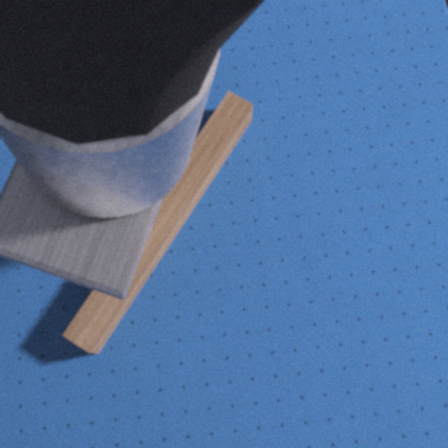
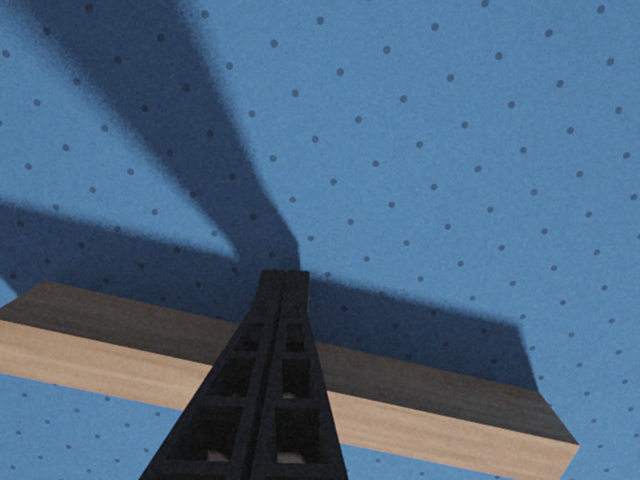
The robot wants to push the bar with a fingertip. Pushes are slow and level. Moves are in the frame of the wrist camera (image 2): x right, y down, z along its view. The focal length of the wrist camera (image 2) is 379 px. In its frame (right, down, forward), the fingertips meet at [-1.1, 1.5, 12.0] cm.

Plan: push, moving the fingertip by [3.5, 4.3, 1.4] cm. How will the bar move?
It slides, and turns clockwise by about 10° (seen from above).

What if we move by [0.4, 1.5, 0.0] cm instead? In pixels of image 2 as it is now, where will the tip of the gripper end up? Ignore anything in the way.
[297, 335]

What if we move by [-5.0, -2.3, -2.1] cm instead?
[85, 210]
